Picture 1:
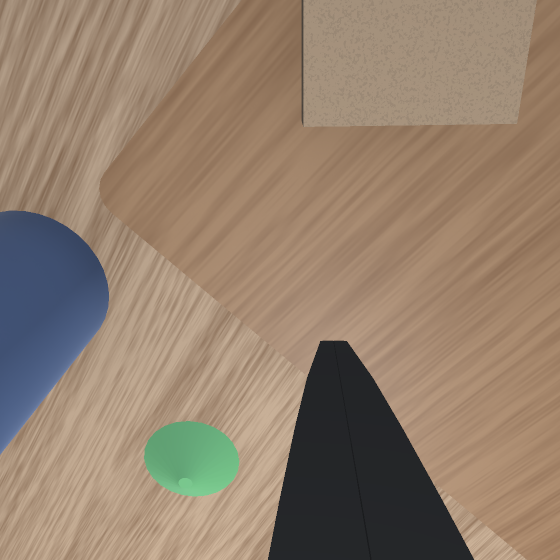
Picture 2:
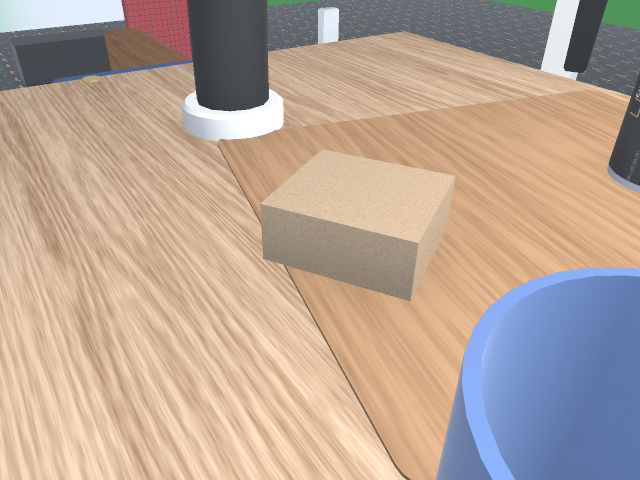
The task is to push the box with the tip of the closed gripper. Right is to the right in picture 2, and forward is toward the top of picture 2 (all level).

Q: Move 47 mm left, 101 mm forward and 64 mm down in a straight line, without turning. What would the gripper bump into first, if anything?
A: Nothing
